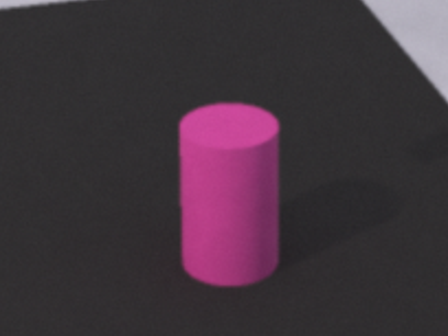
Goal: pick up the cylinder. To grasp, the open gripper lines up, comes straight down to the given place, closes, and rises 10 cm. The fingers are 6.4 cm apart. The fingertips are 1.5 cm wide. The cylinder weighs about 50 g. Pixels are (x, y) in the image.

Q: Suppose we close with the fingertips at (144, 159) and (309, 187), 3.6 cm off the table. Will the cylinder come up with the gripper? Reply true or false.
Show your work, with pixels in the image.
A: Way in: clear.
The fingers overlap it by 2.1 cm from their tips.
Width at the pads: 3.4 cm
Once gripped, the pads press on it head-on.
Weight: about 50 g
Center of mass: (229, 194), 0.2 cm horizontally from the middle of where it's gripped
The pads can hold that.
Answer: true
